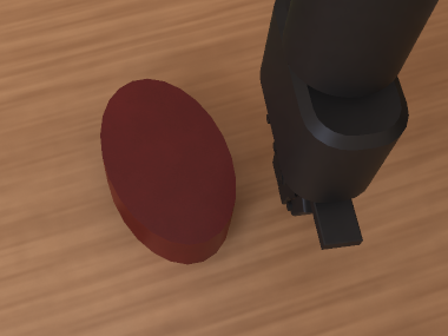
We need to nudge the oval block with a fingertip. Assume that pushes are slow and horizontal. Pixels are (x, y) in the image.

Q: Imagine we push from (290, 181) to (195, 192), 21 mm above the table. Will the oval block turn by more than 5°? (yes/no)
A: yes
